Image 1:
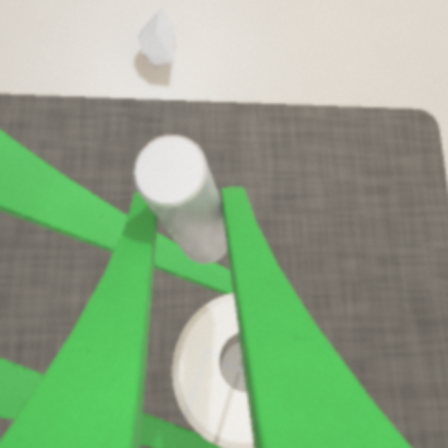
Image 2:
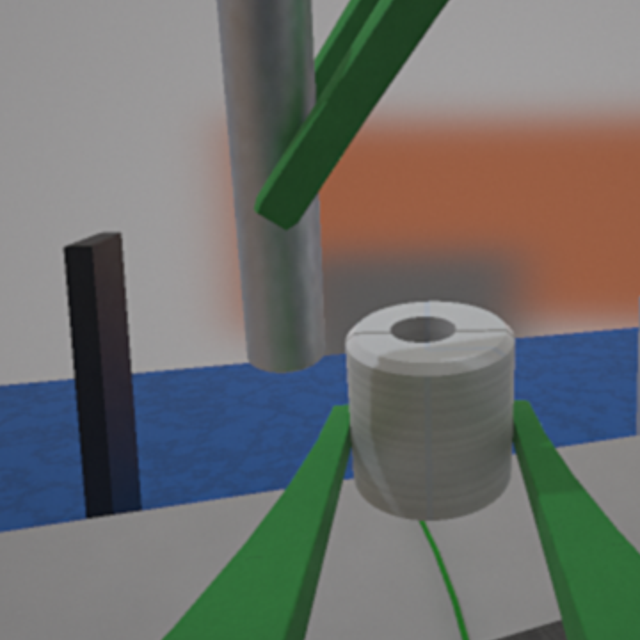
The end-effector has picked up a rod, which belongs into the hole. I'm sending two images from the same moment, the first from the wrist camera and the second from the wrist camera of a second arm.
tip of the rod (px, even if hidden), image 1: (205, 237)
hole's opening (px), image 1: (247, 361)
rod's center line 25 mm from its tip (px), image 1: (192, 212)
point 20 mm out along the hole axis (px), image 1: (247, 354)
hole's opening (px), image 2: (423, 329)
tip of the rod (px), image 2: (286, 355)
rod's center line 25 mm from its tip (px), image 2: (277, 210)
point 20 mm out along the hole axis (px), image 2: (421, 228)
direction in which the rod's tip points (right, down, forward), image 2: [-0.04, 0.93, 0.37]
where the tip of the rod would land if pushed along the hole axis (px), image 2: (288, 374)
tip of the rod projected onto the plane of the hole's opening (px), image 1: (206, 240)
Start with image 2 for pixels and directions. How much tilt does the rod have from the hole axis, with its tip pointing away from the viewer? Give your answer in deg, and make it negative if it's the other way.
3.5
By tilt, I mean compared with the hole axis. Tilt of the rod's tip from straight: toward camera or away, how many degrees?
Away, 3.5°
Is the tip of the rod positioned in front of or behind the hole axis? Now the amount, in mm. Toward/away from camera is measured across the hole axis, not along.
15.1 mm in front
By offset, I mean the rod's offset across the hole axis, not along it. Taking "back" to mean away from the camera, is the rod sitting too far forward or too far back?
too far forward
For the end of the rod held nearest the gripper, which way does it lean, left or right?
right
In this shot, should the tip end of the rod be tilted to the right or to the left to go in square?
It should be tilted to the right.
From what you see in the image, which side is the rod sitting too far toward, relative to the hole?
The left
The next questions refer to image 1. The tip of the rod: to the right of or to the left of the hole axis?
left
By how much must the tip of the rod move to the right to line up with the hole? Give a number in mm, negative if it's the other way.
9.7
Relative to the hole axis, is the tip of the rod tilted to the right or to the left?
right
